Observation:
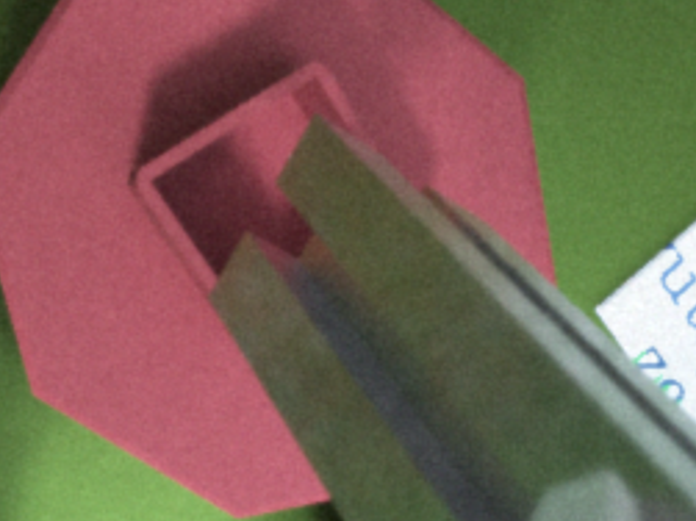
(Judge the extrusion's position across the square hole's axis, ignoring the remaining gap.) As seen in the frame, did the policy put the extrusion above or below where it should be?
Below

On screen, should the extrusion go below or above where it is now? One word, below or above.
above

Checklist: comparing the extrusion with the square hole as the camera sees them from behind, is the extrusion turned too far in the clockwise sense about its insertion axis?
No

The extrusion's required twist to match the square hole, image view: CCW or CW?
CW

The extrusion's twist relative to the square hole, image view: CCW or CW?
CCW

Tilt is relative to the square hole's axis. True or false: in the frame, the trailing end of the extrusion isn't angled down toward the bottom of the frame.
False

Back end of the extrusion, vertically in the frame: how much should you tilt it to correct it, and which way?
18°, up

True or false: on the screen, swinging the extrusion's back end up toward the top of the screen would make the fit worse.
False

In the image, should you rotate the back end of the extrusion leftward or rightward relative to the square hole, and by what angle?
Leftward, 4°

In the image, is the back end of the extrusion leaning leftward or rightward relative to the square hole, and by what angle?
Rightward, 4°

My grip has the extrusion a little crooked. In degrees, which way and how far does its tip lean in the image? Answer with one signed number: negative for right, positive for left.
4°
